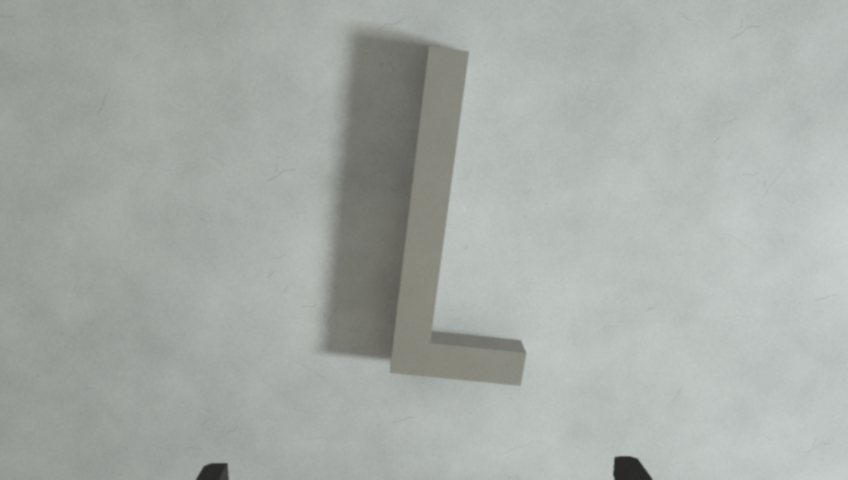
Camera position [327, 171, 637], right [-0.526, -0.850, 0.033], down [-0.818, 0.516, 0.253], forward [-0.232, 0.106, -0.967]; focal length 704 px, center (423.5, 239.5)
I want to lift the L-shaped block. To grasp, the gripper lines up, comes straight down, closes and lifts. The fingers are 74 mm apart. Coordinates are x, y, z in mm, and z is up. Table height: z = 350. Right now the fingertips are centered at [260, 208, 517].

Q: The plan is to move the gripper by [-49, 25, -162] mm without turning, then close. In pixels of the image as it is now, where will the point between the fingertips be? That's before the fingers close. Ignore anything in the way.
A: [420, 369]

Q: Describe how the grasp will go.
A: A finger hits the L-shaped block on the way in.

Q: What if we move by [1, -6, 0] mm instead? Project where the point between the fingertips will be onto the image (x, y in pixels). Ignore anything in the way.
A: [446, 451]

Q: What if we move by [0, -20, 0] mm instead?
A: [511, 418]
